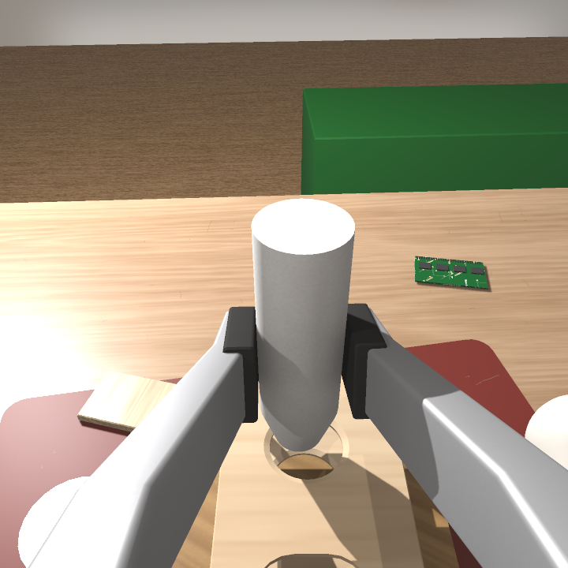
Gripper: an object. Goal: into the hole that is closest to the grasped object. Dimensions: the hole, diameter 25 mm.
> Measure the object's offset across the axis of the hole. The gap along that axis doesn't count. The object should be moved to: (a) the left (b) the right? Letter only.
b

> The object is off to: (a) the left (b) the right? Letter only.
a
